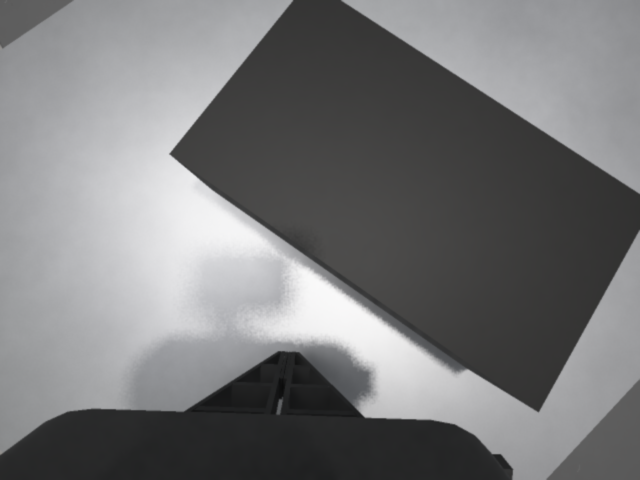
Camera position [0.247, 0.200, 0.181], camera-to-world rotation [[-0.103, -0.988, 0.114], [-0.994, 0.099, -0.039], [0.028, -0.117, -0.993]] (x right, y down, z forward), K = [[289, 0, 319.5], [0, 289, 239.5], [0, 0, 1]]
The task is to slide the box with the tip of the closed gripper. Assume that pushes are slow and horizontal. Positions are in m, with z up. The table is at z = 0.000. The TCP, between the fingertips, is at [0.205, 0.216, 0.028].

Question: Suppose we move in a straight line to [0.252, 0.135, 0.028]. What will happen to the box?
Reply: It slides, and turns counterclockwise by about 25° (seen from above).

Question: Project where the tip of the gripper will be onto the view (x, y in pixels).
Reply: [430, 253]

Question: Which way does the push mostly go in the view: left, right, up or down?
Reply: right

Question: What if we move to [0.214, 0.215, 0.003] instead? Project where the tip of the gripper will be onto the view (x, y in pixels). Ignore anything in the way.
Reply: [292, 333]

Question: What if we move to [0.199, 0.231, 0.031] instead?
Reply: [258, 380]

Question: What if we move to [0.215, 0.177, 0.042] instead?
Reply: [366, 338]

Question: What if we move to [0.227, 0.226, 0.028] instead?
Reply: [265, 319]

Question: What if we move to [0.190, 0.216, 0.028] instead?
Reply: [290, 390]
